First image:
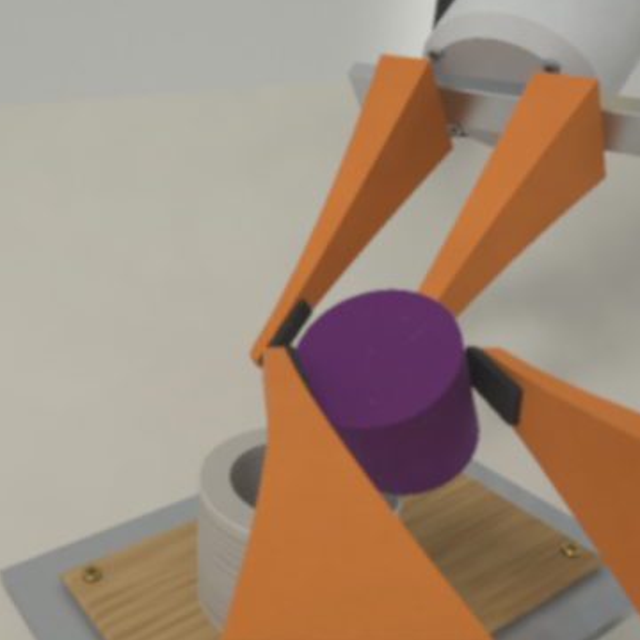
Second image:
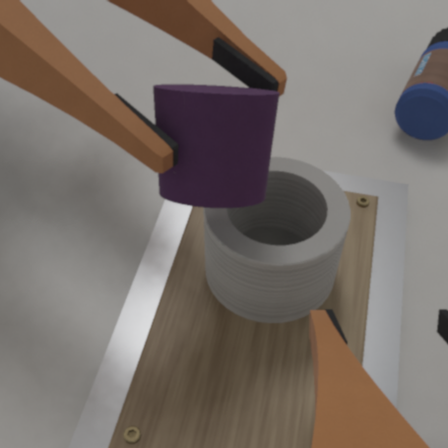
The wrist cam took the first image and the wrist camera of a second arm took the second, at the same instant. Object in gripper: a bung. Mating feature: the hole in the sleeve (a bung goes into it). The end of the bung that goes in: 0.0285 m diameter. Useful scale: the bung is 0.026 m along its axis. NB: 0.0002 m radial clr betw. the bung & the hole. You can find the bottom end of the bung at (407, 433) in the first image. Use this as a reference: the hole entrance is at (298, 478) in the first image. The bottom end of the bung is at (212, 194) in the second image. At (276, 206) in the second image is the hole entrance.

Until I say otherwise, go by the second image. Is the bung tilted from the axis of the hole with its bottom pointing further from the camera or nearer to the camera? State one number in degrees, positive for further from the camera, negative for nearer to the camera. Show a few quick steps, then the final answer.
If it were straight, the bung would be seen about 44° from end-on
It's seen about 77° from end-on
Its top leans 77 - 44 = 33° further from the camera, so its bottom points nearer to the camera
=> -33
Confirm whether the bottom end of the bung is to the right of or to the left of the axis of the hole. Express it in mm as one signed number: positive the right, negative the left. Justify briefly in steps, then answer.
Bottom at (212, 194), hole at (276, 206)
Gap along the axis ≈ 14.6 mm
Pushed straight in, it lands at (213, 232)
Its miss has a component of 62.4 px to the left
Scale that way ≈ 3.58 px/mm
Offset = 62.4 / 3.58 = 17.4 mm
=> -17.4
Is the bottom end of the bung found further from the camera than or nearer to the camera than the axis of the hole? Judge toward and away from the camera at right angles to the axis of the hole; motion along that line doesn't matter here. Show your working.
The second image: bottom at (212, 194), hole at (276, 206)
The first image: bottom at (407, 433), hole at (298, 478)
Let g be the gap along the axis, d the offset away from the second image's camera, and s the offset to the right in the second image
s ≈ -17.4 mm
In the second image it looks 1.2 mm out along the axis: 0.69 g + 0.73 d + 0.05 s = 1.2
In the first image it looks 10.6 mm out along the axis: 0.82 g - 0.44 d + 0.35 s = 10.6
Solving: g = 14.5 mm, d = -10.9 mm
=> Nearer
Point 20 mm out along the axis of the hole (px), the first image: (304, 394)
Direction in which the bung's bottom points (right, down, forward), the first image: [0.41, 0.64, 0.65]
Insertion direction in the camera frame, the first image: [0.00, 0.92, 0.38]
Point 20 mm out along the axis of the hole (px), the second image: (282, 152)
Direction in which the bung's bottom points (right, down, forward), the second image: [-0.05, 0.93, 0.36]
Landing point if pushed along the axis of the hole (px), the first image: (399, 495)
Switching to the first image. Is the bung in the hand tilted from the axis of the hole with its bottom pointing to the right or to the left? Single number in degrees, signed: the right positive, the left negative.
+18
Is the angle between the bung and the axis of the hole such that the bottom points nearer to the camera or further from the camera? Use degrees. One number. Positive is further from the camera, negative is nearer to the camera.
+28
